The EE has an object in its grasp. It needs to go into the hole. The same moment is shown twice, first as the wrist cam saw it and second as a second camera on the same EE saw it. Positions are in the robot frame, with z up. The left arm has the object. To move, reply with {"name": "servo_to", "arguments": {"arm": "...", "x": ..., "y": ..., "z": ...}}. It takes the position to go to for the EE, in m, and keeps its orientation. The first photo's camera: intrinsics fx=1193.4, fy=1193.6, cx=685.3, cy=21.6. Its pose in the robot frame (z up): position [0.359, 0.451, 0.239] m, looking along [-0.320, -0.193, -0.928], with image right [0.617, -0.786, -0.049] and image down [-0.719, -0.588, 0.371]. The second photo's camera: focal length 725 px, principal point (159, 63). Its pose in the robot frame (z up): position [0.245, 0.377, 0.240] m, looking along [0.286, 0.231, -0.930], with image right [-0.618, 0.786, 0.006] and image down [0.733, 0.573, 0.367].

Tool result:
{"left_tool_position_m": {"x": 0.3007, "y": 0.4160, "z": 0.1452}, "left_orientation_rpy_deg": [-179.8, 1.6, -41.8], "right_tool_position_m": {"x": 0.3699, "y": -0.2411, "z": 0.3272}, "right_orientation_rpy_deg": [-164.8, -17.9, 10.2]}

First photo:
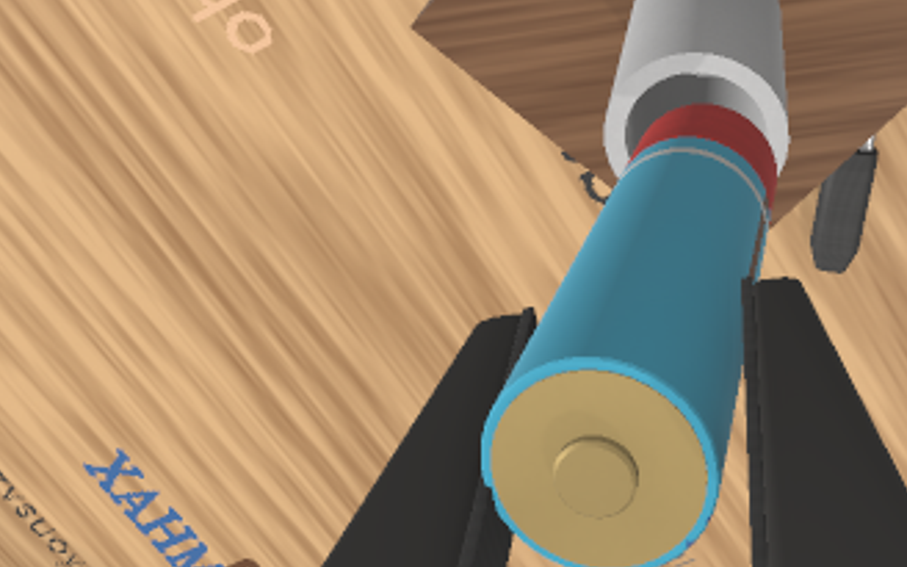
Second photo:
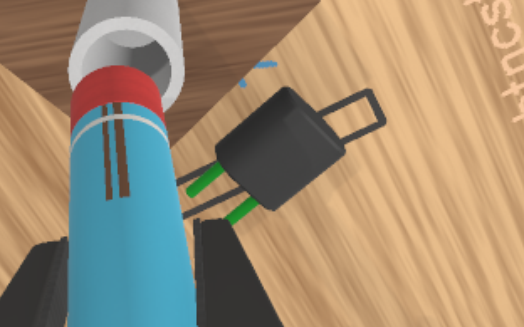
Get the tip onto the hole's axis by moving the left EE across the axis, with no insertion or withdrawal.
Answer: {"name": "servo_to", "arguments": {"arm": "left", "x": 0.2983, "y": 0.4163, "z": 0.1452}}

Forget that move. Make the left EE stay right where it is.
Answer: {"name": "servo_to", "arguments": {"arm": "left", "x": 0.3007, "y": 0.4160, "z": 0.1452}}
